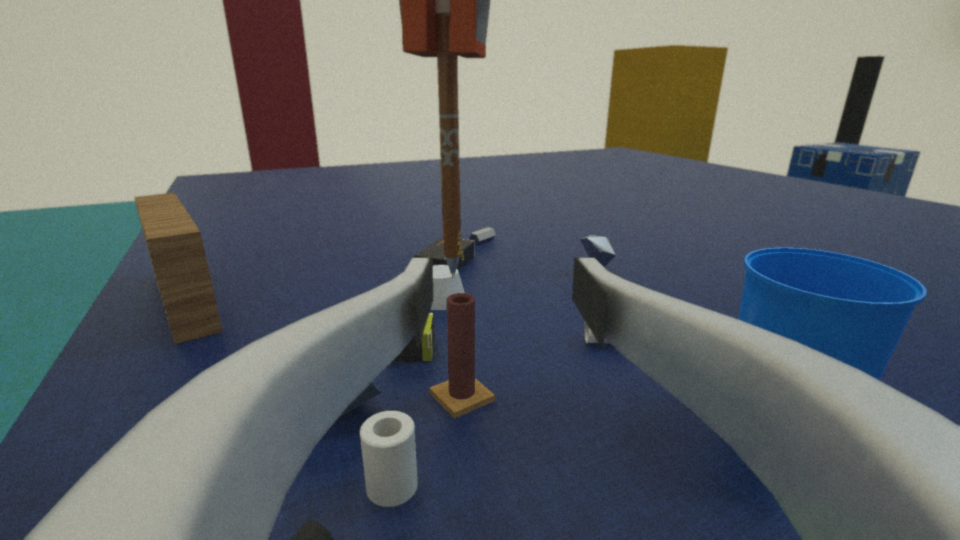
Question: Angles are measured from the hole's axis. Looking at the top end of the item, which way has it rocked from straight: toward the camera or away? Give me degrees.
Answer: Toward the camera, 1.9°
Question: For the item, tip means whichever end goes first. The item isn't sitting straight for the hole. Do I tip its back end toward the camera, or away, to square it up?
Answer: Away
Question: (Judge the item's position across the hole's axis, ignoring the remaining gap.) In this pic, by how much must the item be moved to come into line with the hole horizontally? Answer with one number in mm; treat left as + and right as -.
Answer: -3.2 mm
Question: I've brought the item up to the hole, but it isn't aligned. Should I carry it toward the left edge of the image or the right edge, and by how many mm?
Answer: The right edge, 3.2 mm
